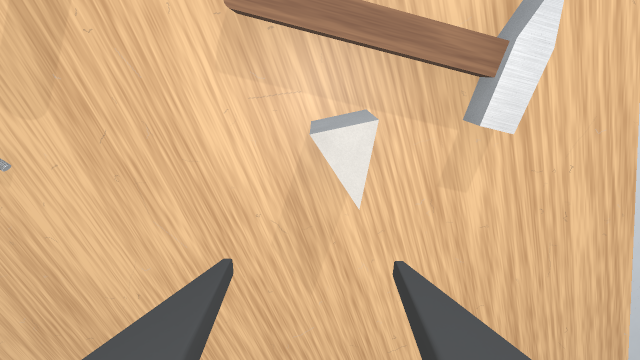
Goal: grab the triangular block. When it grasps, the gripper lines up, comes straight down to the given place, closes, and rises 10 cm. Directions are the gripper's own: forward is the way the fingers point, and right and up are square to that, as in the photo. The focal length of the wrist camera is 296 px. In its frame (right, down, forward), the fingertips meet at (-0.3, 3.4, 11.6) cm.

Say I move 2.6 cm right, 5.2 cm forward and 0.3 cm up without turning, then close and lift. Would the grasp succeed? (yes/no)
no
